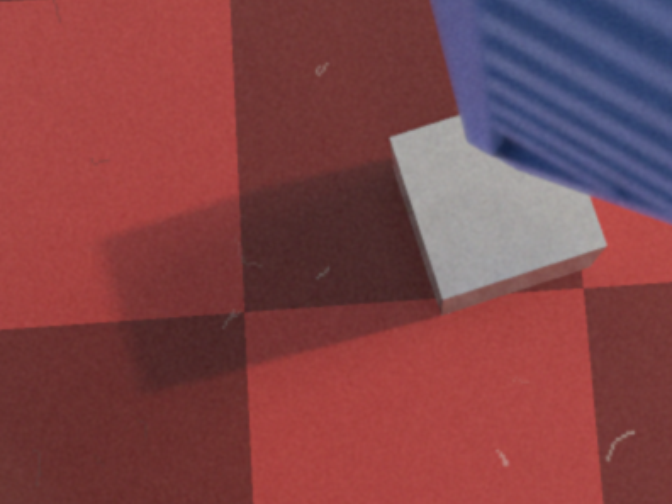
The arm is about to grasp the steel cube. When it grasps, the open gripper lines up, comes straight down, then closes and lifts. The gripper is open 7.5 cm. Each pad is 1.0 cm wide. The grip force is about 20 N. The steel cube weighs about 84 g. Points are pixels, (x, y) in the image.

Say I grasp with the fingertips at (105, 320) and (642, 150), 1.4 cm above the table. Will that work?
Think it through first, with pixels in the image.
Way in: clear.
The fingers overlap it by 0.9 cm from their tips.
Width at the pads: 2.1 cm
Once gripped, the pads press on it head-on.
Weight: about 84 g
Center of mass: (494, 205), 0.1 cm horizontally from the middle of where it's gripped
The pads can hold that.
Answer: Yes
